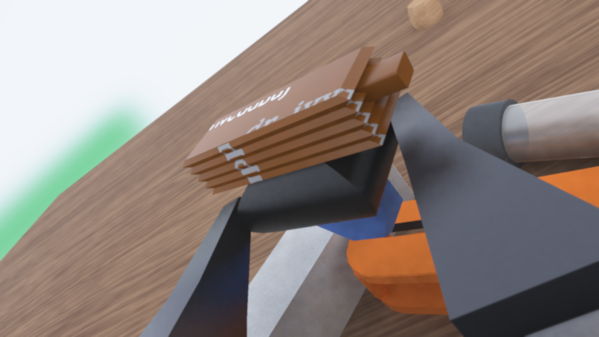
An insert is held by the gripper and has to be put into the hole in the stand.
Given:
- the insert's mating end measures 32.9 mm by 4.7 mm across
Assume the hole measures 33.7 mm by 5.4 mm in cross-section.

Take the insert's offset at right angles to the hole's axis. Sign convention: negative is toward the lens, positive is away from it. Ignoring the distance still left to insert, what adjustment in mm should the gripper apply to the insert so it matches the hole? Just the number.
1.4
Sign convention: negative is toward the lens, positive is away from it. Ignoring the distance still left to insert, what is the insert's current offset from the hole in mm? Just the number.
-1.4
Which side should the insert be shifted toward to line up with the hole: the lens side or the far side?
the far side
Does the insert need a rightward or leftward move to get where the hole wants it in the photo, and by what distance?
Rightward, 13.7 mm
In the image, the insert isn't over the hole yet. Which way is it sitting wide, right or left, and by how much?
Left, 13.7 mm
